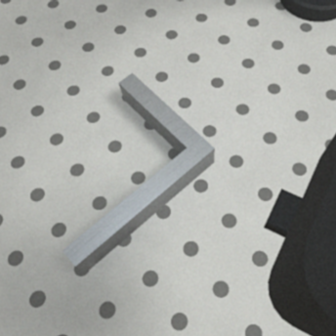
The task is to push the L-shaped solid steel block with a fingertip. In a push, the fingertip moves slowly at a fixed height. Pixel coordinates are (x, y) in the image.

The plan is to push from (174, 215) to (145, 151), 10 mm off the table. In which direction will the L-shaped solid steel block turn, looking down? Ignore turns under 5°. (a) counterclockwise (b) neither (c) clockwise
b
